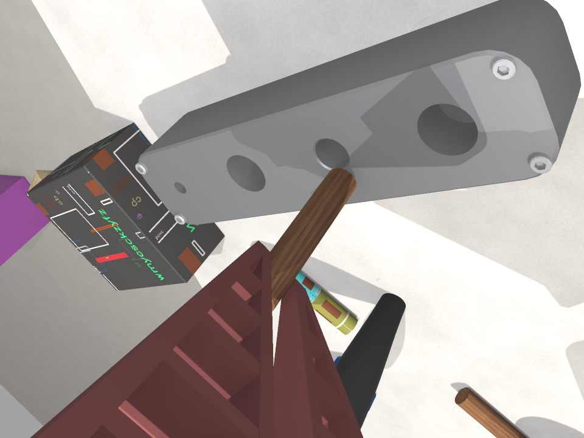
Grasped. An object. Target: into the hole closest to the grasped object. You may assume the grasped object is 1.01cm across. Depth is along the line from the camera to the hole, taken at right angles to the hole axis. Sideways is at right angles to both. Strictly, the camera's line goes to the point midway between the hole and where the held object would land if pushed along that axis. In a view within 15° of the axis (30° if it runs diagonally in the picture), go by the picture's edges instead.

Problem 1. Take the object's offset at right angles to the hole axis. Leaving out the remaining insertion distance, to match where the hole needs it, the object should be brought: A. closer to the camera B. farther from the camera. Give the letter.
A
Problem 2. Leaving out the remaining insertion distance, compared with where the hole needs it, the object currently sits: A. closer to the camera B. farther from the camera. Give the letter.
B
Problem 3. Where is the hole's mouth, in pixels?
(331, 155)
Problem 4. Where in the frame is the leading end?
(342, 180)
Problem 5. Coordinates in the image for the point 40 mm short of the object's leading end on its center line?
(281, 266)
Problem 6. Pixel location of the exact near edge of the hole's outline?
(338, 144)
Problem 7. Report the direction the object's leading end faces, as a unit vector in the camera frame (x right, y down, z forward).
[0.48, -0.65, 0.59]
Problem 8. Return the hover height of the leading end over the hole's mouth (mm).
2.8 mm
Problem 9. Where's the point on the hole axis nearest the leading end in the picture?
(327, 160)
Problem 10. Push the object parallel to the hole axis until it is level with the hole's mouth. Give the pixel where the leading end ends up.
(345, 175)
